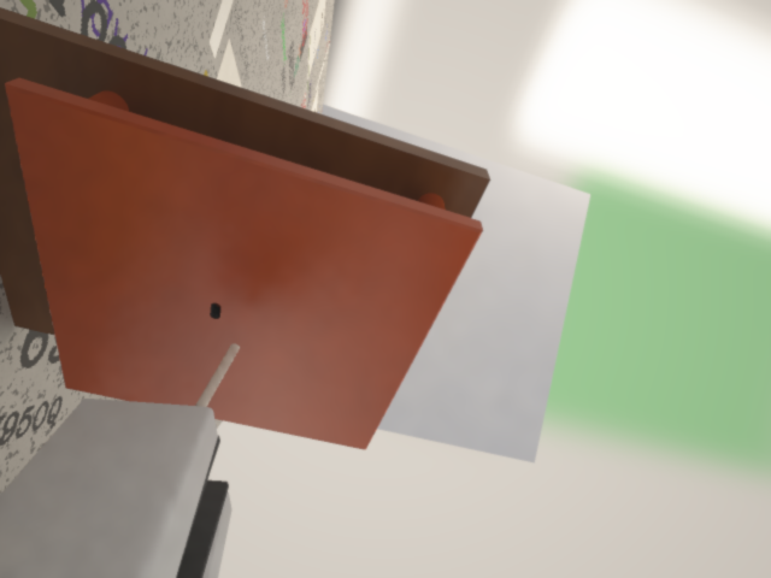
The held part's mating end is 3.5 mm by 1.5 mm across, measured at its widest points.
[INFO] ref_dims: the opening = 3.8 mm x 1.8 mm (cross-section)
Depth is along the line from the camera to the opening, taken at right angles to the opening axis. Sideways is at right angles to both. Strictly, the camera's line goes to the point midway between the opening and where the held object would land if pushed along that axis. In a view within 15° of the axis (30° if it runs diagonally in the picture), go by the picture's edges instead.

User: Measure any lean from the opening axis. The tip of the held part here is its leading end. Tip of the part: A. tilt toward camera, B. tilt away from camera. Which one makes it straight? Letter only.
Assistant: B

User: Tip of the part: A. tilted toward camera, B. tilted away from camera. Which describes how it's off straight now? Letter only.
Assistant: A

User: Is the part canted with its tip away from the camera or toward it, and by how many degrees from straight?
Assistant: Tip toward the camera, 13°

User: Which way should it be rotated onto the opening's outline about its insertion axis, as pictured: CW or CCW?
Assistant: CCW

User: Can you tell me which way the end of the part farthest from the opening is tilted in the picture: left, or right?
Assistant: Left

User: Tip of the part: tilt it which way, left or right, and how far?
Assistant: 6° to the left

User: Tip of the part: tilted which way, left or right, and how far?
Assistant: 6° to the right

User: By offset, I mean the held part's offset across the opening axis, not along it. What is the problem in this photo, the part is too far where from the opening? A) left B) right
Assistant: B

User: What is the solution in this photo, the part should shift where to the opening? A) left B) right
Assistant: A

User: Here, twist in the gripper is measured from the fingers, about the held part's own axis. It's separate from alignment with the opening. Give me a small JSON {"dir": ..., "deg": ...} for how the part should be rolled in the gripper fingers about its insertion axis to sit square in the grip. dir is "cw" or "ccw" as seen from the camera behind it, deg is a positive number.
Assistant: {"dir": "ccw", "deg": 25}
